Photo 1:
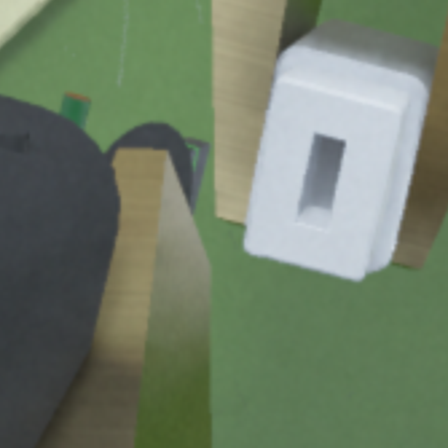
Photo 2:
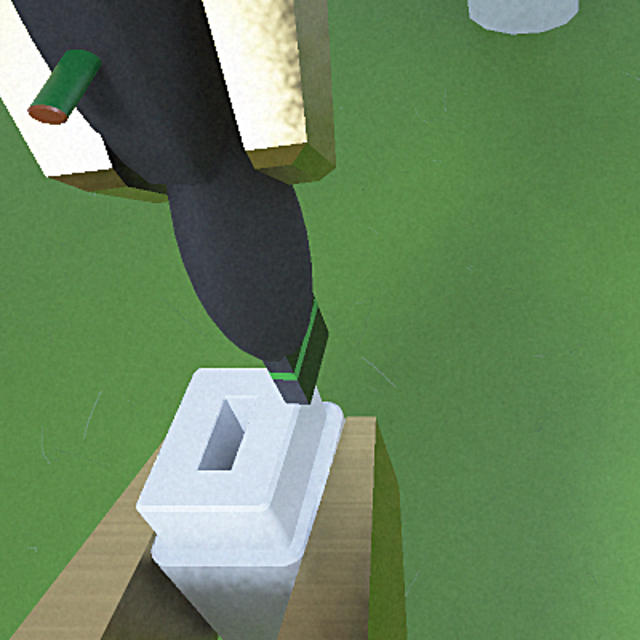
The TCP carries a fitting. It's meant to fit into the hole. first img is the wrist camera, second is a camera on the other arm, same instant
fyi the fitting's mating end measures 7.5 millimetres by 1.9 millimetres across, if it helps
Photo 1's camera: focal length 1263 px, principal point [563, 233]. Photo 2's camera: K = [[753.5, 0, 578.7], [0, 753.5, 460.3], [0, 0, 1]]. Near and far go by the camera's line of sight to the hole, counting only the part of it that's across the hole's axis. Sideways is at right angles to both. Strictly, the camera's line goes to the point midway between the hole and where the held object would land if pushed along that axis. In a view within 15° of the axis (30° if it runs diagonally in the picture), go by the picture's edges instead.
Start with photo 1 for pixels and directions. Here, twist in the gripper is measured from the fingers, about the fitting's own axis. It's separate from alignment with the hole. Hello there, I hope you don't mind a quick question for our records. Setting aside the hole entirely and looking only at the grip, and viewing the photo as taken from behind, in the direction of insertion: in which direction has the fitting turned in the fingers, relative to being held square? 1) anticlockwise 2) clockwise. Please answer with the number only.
2
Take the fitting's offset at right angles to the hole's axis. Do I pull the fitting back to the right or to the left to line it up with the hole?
right
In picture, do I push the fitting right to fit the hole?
Yes
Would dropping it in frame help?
Yes
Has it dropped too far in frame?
No
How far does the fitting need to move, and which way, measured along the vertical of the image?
2.1 mm toward the bottom
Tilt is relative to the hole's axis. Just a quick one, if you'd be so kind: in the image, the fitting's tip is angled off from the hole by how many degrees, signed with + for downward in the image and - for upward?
+7°
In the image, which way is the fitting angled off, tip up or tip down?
Tip down
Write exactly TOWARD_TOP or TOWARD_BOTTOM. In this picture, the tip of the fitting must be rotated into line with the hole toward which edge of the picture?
TOWARD_TOP
